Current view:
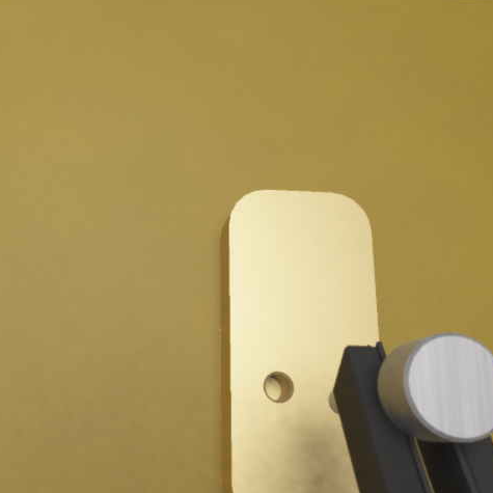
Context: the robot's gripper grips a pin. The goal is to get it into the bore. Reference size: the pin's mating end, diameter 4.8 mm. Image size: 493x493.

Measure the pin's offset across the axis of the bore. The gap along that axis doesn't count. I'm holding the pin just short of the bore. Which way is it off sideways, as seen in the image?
Right.

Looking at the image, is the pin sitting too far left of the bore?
No

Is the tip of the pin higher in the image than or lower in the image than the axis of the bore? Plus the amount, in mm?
Lower, 3.7 mm

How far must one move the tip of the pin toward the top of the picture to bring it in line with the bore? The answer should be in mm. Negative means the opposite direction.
3.7

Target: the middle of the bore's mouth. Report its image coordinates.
[278, 387]

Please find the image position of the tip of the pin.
[341, 401]

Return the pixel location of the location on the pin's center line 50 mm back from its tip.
[455, 386]

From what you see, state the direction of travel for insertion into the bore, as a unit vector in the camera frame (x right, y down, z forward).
[0.00, 0.34, 0.94]

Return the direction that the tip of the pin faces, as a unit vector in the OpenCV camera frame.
[0.00, 0.34, 0.94]

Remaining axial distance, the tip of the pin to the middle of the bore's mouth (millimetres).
Unclear when looking along the axis: about 17 to 37 mm. A side view would settle it.

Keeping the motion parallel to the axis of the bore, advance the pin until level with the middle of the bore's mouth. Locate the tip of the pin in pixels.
[309, 405]

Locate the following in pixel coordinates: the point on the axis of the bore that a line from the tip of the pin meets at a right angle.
[305, 380]

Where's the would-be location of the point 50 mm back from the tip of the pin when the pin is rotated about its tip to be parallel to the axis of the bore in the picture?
[455, 386]
